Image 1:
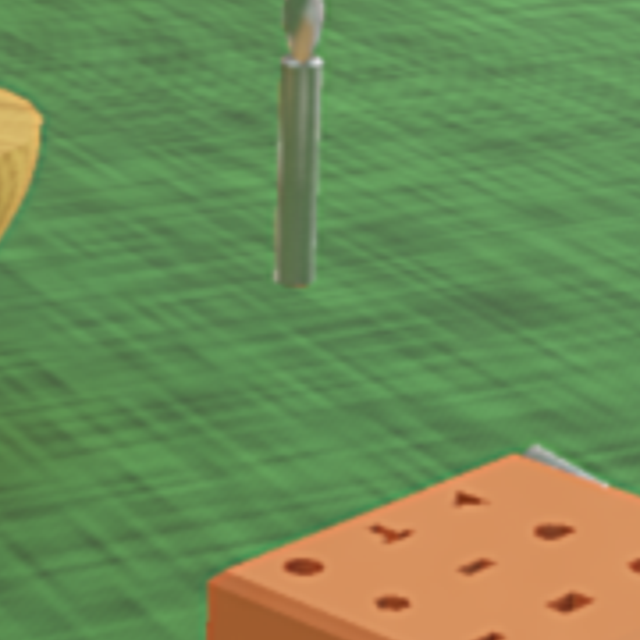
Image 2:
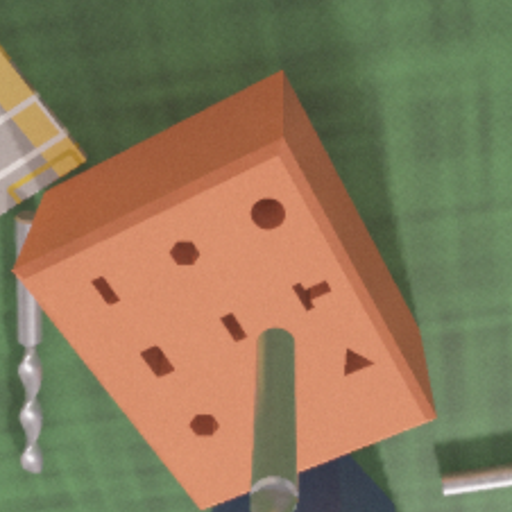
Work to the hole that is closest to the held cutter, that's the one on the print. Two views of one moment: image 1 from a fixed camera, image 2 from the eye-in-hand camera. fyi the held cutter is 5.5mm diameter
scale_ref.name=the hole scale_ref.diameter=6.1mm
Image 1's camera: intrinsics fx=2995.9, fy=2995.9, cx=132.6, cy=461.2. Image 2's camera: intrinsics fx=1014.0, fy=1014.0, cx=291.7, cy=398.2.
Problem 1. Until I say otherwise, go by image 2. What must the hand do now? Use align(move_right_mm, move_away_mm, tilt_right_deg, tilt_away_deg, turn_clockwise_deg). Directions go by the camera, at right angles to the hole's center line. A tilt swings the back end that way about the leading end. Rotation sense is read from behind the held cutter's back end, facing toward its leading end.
align(-1.5, 1.9, 0, 0, 0)
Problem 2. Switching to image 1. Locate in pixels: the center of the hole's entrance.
(302, 566)
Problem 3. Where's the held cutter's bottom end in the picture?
(294, 283)
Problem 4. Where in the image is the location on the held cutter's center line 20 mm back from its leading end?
(298, 141)
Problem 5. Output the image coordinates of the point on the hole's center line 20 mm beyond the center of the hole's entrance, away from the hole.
(306, 435)
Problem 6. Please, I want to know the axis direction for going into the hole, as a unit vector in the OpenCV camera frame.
[-0.01, 0.93, 0.37]
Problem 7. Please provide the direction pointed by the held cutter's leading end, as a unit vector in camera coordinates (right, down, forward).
[-0.01, 0.93, 0.38]
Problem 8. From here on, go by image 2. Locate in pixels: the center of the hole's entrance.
(268, 214)
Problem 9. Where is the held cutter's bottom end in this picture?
(275, 341)
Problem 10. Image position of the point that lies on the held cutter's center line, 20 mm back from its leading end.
(274, 433)
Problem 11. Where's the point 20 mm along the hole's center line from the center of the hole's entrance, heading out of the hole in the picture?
(266, 273)
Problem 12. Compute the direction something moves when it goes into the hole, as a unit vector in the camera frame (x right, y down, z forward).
[-0.01, -0.61, 0.79]
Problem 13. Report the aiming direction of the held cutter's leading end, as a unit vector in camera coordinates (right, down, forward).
[-0.01, -0.61, 0.79]
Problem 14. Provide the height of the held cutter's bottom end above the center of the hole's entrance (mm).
41.9
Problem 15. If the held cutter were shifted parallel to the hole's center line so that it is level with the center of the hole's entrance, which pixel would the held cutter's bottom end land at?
(276, 204)
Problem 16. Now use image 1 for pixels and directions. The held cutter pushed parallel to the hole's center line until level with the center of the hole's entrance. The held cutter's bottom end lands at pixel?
(286, 564)
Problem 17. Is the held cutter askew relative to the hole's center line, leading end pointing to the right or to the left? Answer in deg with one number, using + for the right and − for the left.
0
